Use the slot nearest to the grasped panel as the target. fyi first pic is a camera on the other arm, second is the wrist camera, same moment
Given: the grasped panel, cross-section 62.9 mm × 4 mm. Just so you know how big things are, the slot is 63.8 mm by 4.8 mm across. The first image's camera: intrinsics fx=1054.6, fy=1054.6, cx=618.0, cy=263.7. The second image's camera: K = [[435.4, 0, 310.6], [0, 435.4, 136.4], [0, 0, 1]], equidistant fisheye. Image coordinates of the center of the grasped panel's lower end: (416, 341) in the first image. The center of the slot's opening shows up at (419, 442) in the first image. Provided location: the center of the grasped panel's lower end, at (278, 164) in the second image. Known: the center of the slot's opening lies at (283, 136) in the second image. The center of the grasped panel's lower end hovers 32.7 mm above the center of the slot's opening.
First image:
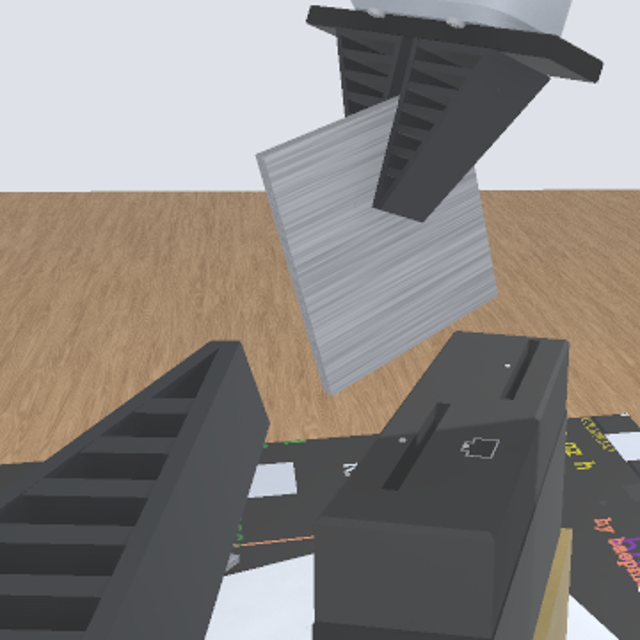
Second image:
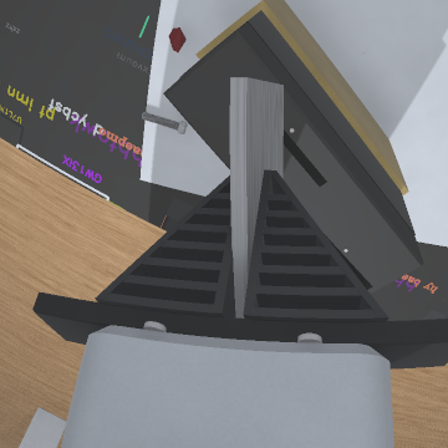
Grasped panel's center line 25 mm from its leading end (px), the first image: (399, 267)
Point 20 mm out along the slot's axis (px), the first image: (420, 380)
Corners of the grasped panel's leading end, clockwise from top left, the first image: (324, 392), (489, 292), (498, 295), (332, 396)
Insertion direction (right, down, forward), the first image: [-0.06, 0.97, 0.25]
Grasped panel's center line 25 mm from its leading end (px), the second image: (268, 175)
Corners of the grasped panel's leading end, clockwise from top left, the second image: (274, 85), (284, 85), (282, 239), (273, 239)
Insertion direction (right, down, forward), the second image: [0.01, -0.38, 0.92]
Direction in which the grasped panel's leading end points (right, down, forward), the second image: [0.06, -0.09, 0.99]
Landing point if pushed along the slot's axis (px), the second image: (284, 133)
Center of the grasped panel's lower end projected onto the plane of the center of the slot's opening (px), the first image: (414, 443)
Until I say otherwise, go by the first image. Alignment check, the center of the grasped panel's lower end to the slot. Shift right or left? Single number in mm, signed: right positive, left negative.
1.4
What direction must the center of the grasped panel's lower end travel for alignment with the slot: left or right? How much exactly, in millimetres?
1.4 mm right
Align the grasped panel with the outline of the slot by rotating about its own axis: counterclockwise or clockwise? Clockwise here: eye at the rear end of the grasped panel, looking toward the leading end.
Counterclockwise
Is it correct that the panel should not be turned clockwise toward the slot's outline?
Yes
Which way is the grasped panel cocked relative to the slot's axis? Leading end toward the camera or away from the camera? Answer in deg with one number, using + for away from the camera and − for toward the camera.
12.9
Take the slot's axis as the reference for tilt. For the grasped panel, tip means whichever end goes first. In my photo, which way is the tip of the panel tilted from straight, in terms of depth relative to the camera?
Away from the camera
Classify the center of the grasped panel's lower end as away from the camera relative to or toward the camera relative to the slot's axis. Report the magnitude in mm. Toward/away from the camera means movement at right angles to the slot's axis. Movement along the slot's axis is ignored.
0.6 mm toward
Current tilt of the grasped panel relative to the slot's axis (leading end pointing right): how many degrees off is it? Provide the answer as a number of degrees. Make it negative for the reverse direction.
11.6
